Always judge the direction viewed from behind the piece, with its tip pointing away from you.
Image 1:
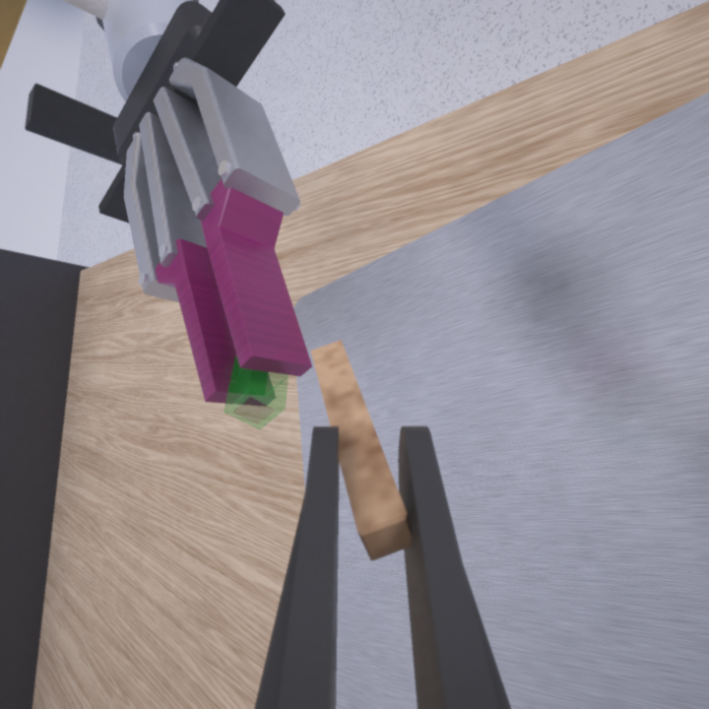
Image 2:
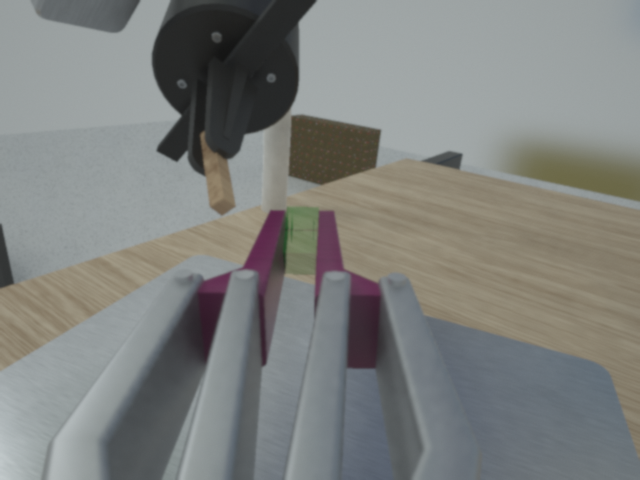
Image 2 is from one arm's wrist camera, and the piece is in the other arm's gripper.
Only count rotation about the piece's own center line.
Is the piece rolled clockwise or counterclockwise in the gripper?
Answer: Counterclockwise
